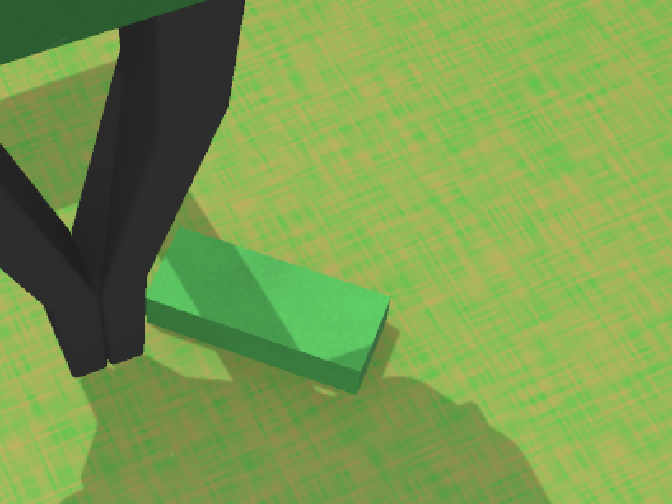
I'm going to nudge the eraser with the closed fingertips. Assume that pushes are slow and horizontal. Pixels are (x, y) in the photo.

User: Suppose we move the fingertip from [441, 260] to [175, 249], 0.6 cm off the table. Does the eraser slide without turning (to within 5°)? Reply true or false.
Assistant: false
